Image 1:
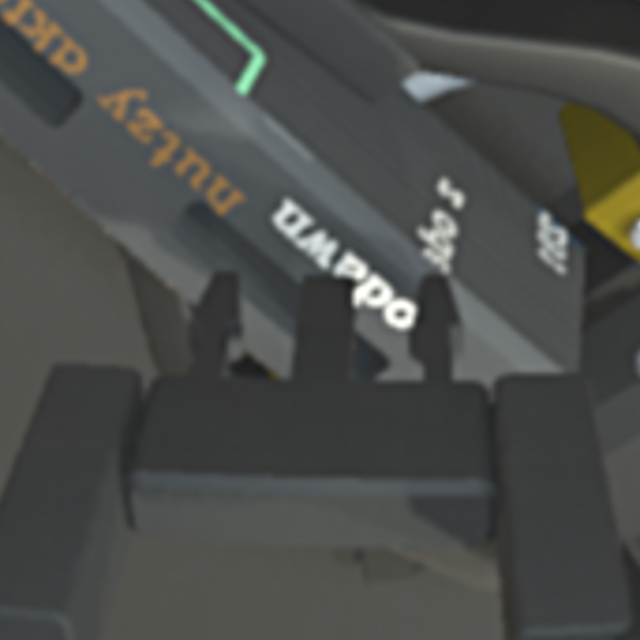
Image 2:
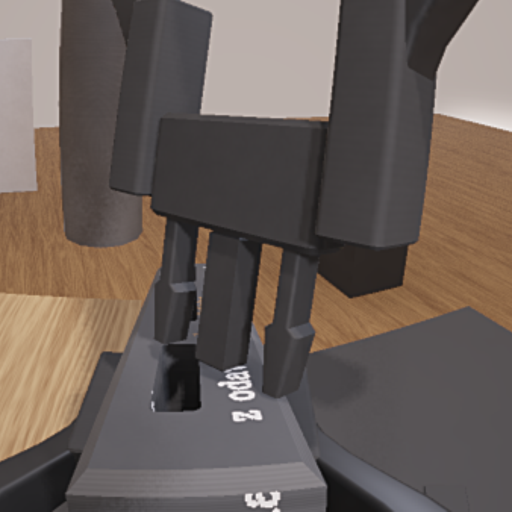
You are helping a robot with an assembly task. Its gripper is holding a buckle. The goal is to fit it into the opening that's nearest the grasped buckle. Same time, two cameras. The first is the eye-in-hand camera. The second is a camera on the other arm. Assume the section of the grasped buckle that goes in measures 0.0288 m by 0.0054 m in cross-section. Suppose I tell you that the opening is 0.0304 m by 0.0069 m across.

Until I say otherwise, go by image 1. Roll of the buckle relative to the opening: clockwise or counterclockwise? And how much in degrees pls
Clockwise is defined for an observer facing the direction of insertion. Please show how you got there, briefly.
Across its leading end, its midline runs from (214, 290) to (447, 293)
Matched to the opening, that would run from (241, 222) to (415, 358)
So it's rolled about 43° counterclockwise
Answer: counterclockwise, 43 degrees
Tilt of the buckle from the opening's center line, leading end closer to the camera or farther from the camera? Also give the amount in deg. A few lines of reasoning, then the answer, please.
If it were straight, the buckle would be seen about 38° from end-on
It's seen about 33° from end-on
Its back end leans 38 - 33 = 5° closer to the camera, so its leading end points farther from the camera
Answer: farther, 5 degrees
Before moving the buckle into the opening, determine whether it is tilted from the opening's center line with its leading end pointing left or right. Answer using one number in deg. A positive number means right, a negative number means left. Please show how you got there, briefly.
Leading end at (330, 293)
30 mm back along its center line: (313, 469)
If it were straight, that would be at (267, 479)
The difference has a component of 39.3 px right
At about 10.96 px/mm, that's 39.3 / 10.96 = 3.6 mm
Its back end leans asin(3.6 / 30) = 7° that way, so its leading end points left
Answer: -7
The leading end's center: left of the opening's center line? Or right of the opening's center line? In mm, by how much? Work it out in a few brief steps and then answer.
Leading end at (330, 293), opening at (280, 298)
Gap along the axis ≈ 2.2 mm
Pushed straight in, it lands at (334, 281)
Its miss has a component of 45.2 px right
Scale that way ≈ 8.87 px/mm
Offset = 45.2 / 8.87 = 5.1 mm
Answer: right, 5.1 mm
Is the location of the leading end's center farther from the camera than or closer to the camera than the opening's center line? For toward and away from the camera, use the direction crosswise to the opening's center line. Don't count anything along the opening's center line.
closer
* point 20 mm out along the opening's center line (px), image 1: (235, 411)
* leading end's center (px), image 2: (220, 363)
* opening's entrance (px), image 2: (177, 372)
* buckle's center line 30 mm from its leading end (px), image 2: (244, 167)
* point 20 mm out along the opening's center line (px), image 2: (172, 247)
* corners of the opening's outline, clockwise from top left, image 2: (161, 344), (198, 343), (201, 411), (148, 412)
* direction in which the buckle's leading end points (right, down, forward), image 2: [-0.12, 0.99, -0.01]
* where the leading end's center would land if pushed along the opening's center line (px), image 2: (221, 376)
